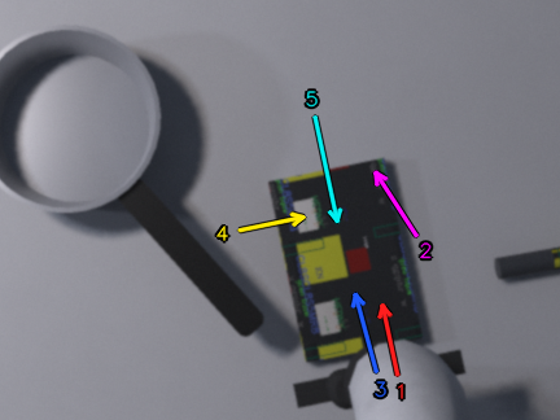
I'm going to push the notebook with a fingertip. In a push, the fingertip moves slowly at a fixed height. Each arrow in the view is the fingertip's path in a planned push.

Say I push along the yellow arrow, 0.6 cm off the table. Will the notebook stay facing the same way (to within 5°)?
No

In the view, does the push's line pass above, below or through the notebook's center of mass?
Above it

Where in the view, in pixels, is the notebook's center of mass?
(344, 259)

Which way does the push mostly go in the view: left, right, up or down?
right

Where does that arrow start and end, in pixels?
From (239, 230) to (303, 217)
